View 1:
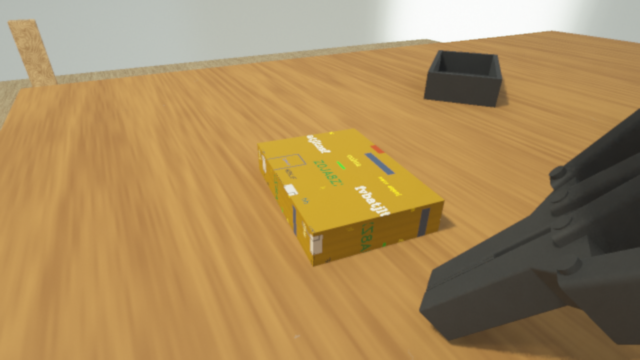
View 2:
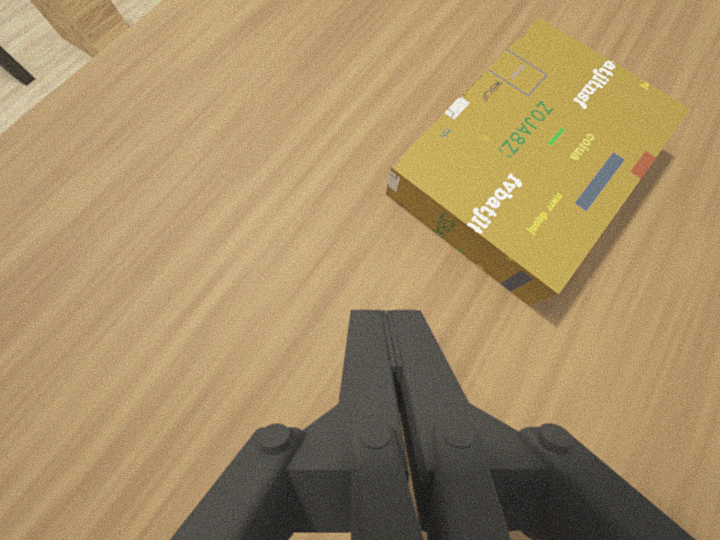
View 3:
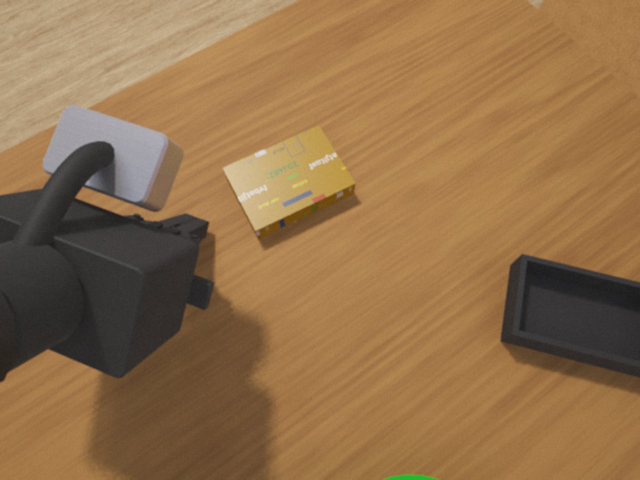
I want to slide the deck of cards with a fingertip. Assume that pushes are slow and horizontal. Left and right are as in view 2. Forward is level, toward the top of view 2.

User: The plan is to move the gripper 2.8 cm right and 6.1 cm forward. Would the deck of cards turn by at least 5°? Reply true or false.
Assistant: true
